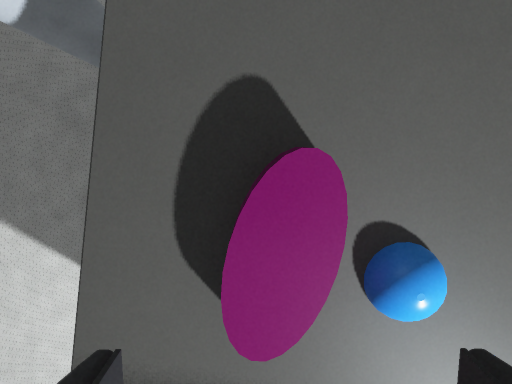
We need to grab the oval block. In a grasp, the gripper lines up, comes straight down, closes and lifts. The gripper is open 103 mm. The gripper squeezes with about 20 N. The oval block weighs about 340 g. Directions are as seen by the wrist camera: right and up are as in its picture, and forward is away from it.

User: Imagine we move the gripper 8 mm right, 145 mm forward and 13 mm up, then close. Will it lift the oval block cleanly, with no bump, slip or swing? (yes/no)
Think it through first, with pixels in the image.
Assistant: Open fingertips: (210, 249) and (351, 249)
Their height above the table: 20 mm
Way in: clear.
The fingers overlap it by 21 mm from their tips.
Width at the pads: 80 mm
Once gripped, the pads press on it about 10° from head-on.
Weight: about 340 g
Center of mass: (281, 249), 1 mm horizontally from the middle of where it's gripped
The pads can hold that.
Answer: yes
